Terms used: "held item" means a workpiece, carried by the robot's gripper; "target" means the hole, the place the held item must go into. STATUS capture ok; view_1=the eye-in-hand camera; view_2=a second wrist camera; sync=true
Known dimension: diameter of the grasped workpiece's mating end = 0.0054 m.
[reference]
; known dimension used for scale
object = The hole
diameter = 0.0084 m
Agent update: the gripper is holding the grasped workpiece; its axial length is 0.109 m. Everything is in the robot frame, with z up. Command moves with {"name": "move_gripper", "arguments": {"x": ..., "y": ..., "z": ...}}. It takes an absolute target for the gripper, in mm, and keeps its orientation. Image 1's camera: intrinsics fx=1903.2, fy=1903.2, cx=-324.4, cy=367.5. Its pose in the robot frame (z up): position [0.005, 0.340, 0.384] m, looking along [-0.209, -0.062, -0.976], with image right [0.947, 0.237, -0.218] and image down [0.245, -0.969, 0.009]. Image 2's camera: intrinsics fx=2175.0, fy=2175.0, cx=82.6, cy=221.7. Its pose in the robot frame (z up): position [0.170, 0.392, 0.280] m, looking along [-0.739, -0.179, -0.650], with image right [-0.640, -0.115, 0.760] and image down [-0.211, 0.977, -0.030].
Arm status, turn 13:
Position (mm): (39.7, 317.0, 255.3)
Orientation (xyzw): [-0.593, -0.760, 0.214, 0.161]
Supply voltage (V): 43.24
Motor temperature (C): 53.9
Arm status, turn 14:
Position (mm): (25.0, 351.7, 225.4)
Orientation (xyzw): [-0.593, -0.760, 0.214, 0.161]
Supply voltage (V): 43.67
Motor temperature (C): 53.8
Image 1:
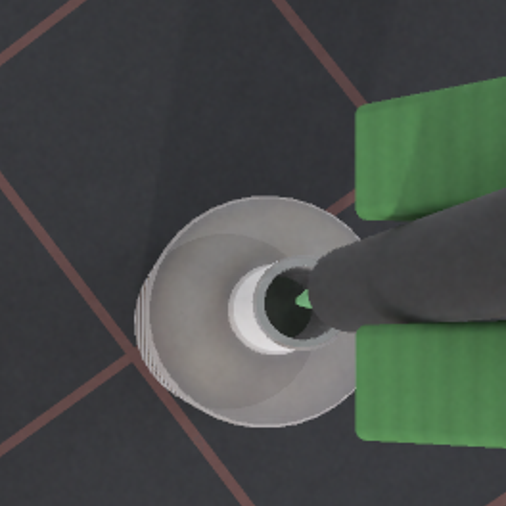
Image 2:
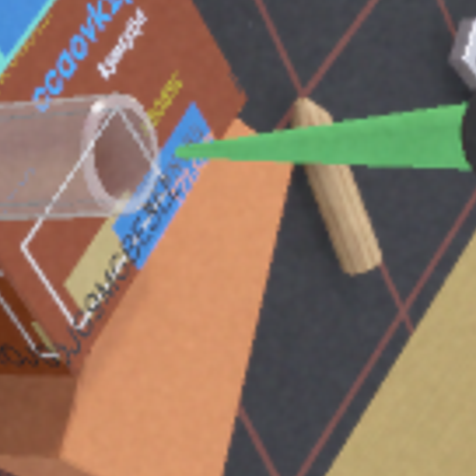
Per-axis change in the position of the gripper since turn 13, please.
(-14.7, 34.7, -29.9)

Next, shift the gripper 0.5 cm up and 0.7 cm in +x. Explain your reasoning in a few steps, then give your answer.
Now at (25.0, 351.7, 225.4)
Move by (7.0, 0.0, 5.0)
x: 25.0 + 7.0 = 32.0
y: 351.7 + 0.0 = 351.7
z: 225.4 + 5.0 = 230.4
=> {"name": "move_gripper", "arguments": {"x": 32.0, "y": 351.7, "z": 230.4}}
